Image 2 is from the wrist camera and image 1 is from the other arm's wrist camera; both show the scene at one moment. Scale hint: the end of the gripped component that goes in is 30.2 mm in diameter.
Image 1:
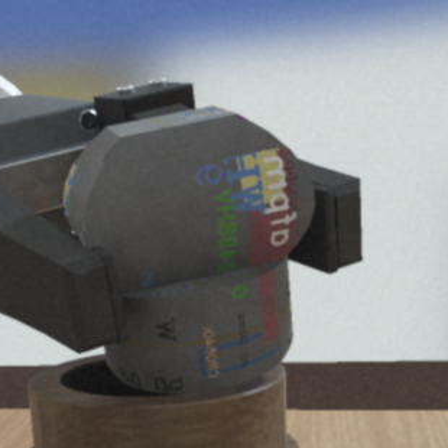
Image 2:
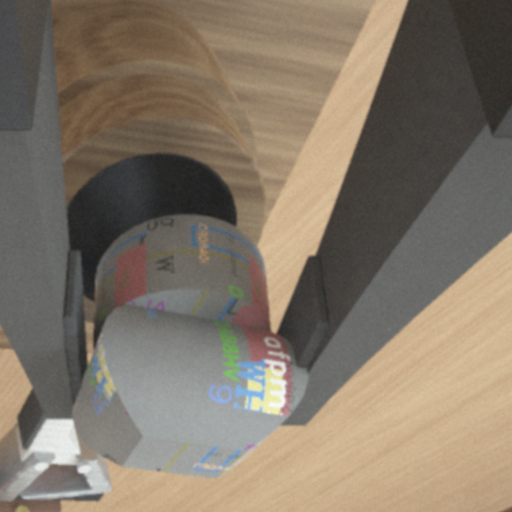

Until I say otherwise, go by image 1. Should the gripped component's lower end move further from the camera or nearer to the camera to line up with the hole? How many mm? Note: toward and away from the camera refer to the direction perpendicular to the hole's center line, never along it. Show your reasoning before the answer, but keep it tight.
Image 1: leading end at x=198, y=352, hole at x=155, y=372
Image 2: leading end at x=179, y=275, hole at x=147, y=241
Let g be the gap along the axis, d the offset away from image 1's camera, and s the offset to the right in image 1
s ≈ 7.3 mm
In image 1 it looks 2.9 mm out along the axis: 0.98 g + 0.22 d - 0.01 s = 2.9
In image 2 it looks 7.4 mm out along the axis: 0.62 g - 0.59 d + 0.52 s = 7.4
Solving: g = 3.6 mm, d = -2.4 mm
Final answer: Further, 2.4 mm

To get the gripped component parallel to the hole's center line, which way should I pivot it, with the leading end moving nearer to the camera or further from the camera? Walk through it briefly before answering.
If it were straight, the gripped component would be seen about 79° from end-on
It's seen about 66° from end-on
Its rear end leans 79 - 66 = 13° nearer to the camera, so its leading end points further from the camera
Final answer: Nearer

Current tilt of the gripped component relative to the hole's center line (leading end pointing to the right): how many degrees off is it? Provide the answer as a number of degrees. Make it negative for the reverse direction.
+5

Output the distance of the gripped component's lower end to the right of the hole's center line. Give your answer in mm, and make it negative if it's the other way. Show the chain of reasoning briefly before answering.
Leading end at x=198, y=352, hole at x=155, y=372
Gap along the axis ≈ 3.6 mm
Pushed straight in, it lands at x=199, y=373
Its miss has a component of 44.3 px to the right
Scale that way ≈ 6.05 px/mm
Offset = 44.3 / 6.05 = 7.3 mm
Final answer: +7.3
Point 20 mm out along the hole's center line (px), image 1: x=148, y=251
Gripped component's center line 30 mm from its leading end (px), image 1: x=175, y=166
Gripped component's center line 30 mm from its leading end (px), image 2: x=181, y=422
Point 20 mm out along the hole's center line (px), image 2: x=169, y=320
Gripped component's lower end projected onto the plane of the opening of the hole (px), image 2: x=175, y=262

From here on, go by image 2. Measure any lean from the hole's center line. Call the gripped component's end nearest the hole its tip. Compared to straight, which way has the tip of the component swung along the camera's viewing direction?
Toward the camera

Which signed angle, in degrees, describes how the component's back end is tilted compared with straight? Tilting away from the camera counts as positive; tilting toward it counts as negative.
+6°
